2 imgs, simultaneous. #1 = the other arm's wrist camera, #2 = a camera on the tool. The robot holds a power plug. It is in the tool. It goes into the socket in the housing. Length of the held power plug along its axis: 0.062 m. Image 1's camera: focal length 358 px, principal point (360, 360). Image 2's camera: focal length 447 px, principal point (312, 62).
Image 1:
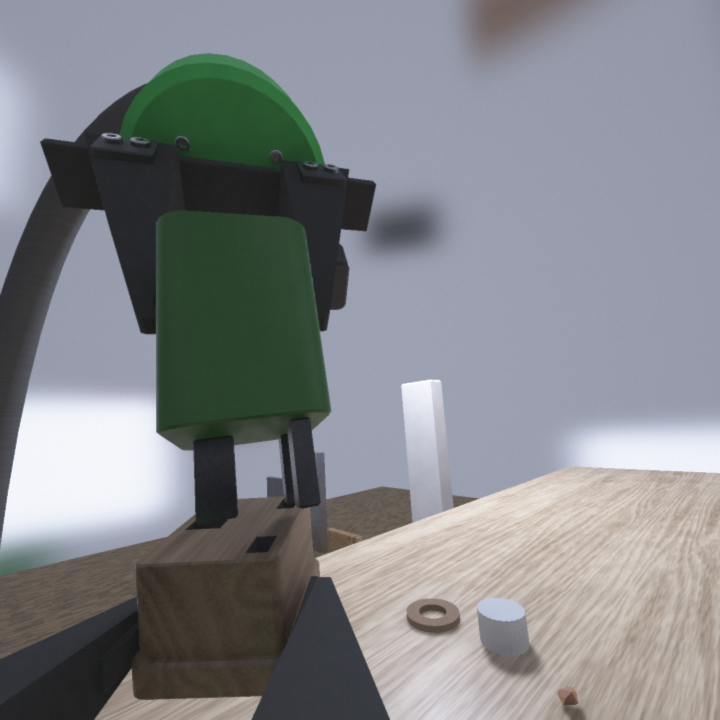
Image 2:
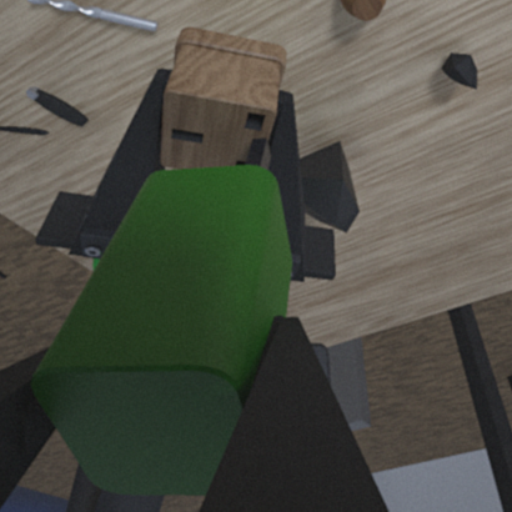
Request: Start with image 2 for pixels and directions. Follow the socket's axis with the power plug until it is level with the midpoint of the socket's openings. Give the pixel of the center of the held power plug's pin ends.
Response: (238, 163)

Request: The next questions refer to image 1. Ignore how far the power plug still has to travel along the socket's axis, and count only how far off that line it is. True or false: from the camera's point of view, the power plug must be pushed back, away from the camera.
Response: True

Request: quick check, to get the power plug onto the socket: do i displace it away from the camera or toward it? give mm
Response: away from the camera, 11.5 mm

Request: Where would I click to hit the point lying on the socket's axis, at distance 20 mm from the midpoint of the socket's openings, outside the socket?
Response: (232, 439)

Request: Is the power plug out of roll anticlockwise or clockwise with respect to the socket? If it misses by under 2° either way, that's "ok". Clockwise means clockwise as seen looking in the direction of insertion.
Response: Anticlockwise

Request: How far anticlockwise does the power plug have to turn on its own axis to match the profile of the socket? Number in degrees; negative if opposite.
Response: -22

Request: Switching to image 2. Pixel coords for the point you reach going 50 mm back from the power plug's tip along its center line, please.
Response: (180, 361)

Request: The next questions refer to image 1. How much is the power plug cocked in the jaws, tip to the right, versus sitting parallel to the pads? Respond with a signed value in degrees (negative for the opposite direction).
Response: 1

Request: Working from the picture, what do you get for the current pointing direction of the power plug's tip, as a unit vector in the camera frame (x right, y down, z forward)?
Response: [0.17, 0.94, -0.29]

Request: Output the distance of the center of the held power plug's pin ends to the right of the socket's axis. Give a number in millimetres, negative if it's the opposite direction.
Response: 4.0

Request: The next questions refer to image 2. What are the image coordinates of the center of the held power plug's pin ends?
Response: (235, 180)

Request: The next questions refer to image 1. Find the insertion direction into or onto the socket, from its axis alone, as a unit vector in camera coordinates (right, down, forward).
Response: [0.07, 1.00, -0.02]

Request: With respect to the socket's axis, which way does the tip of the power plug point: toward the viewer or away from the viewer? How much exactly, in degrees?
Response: Toward, 17°

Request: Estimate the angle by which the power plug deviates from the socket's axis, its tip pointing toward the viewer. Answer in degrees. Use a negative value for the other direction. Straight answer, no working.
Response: 17

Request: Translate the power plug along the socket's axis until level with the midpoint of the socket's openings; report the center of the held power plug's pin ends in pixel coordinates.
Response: (257, 540)

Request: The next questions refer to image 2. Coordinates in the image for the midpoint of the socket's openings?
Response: (214, 140)

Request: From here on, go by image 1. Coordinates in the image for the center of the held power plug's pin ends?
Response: (255, 513)

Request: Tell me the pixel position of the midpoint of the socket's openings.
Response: (237, 523)

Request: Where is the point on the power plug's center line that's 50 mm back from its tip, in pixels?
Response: (239, 303)

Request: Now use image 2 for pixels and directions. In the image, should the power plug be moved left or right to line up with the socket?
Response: Left

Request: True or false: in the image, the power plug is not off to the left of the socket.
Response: True
